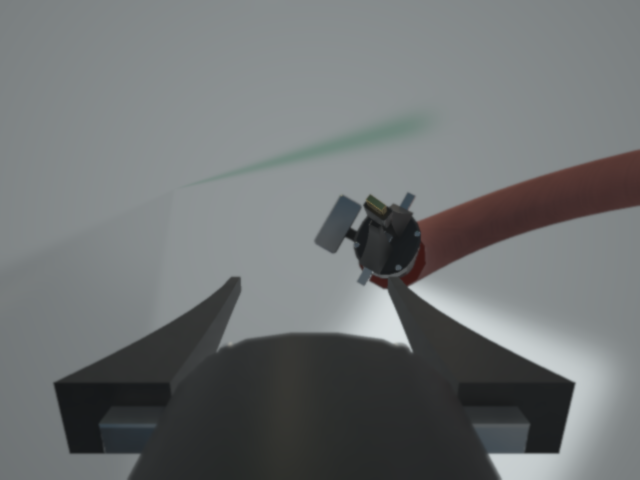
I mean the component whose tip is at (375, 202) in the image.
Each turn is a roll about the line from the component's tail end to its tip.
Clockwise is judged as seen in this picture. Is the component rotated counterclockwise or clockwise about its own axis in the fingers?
clockwise
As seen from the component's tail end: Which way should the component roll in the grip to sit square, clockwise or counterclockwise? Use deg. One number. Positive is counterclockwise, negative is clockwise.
-9
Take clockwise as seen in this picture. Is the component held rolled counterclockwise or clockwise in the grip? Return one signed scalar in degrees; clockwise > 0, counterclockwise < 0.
9
